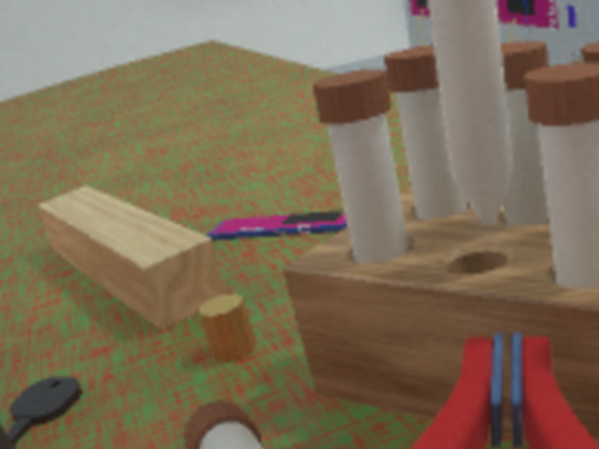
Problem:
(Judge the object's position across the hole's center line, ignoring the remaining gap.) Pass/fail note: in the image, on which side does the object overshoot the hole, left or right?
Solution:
Right

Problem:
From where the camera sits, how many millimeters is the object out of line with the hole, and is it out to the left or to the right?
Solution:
4.4 mm, to the right
